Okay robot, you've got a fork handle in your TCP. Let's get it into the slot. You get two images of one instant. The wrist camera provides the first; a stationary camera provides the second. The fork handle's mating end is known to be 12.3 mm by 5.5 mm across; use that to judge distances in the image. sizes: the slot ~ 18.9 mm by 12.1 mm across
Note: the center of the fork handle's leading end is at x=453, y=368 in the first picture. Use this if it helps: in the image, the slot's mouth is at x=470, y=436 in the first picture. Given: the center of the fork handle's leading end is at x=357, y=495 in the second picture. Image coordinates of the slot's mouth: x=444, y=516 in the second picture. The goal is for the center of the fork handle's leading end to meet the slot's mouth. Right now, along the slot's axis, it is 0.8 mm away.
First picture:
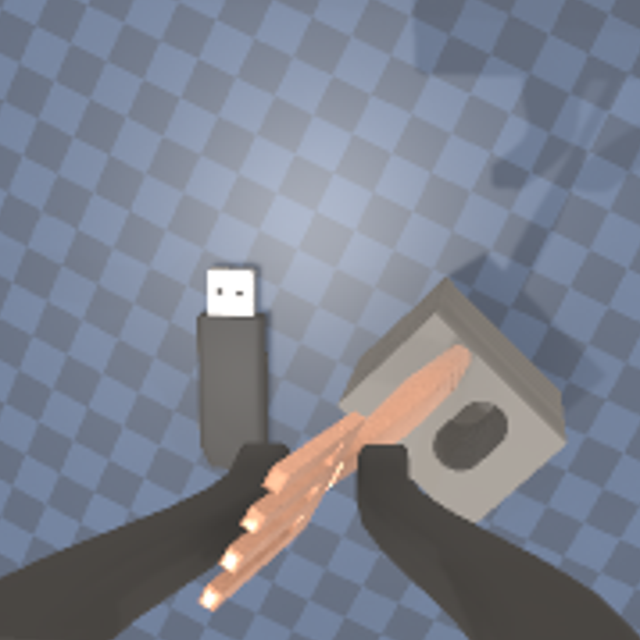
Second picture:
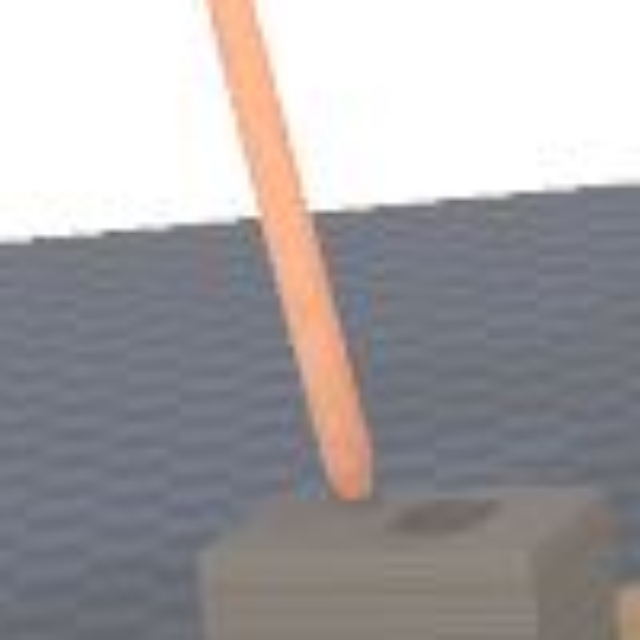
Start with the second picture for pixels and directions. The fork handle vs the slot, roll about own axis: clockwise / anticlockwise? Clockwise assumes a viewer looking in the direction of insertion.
anticlockwise
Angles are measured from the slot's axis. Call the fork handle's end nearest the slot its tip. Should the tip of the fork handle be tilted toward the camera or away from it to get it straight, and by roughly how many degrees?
Away from the camera, 4°
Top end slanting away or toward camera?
away
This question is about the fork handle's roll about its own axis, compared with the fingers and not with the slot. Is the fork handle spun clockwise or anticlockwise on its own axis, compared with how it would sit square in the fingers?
clockwise
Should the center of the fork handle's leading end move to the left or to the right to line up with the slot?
right
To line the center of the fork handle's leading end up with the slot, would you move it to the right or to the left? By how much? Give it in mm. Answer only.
right, 10 mm
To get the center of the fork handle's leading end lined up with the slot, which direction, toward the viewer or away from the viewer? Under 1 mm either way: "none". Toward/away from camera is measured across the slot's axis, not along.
toward
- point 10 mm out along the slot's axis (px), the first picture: x=468, y=450
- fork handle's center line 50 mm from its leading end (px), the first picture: x=412, y=402
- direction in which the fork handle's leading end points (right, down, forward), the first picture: [0.20, 0.04, 0.98]
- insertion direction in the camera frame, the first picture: [0.10, -0.10, 0.99]
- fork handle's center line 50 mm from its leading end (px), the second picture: x=256, y=104
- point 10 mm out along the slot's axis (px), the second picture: x=437, y=436
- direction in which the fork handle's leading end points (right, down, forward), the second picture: [0.25, 0.95, 0.18]
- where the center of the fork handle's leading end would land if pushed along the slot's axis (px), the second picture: x=357, y=500
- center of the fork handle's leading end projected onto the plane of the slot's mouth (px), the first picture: x=453, y=367
